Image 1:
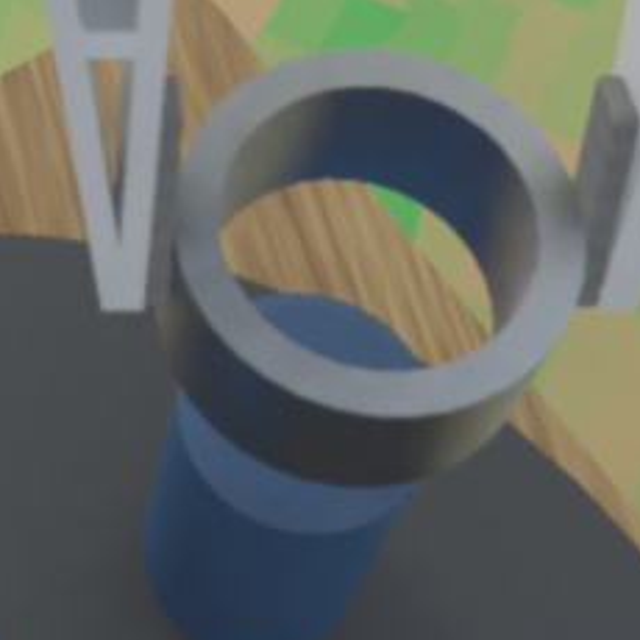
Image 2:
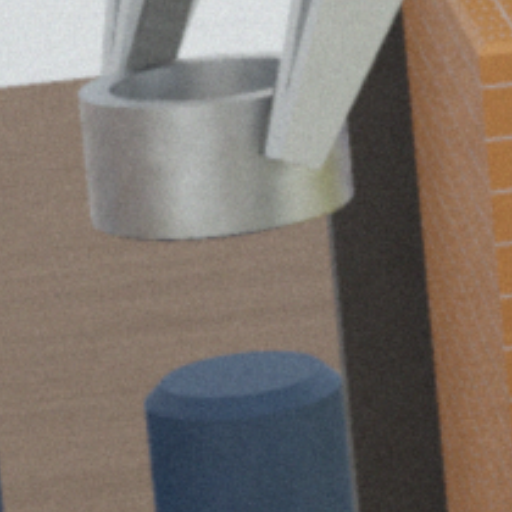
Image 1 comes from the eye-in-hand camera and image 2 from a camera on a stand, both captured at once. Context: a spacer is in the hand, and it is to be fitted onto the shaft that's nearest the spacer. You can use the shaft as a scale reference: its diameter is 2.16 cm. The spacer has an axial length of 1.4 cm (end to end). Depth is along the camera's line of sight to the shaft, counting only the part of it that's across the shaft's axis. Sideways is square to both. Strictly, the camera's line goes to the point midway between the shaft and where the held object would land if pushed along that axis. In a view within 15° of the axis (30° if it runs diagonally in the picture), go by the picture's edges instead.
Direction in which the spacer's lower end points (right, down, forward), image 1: [0.00, 0.46, 0.89]
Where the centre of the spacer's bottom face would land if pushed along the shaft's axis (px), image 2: x=239, y=373
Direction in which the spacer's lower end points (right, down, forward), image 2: [0.07, 0.99, 0.13]
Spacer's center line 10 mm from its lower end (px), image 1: x=367, y=251
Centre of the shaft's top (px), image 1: x=310, y=400
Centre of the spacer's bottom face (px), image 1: x=344, y=309
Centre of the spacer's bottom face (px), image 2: x=223, y=208
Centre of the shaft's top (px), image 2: x=241, y=373
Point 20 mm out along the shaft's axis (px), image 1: x=349, y=300
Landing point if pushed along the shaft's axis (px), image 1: x=308, y=402
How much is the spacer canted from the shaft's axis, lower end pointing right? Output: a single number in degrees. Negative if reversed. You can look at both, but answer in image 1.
0.0
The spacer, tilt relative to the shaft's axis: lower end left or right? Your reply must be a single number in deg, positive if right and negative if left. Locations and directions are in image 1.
0.0
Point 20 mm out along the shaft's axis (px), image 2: x=224, y=195
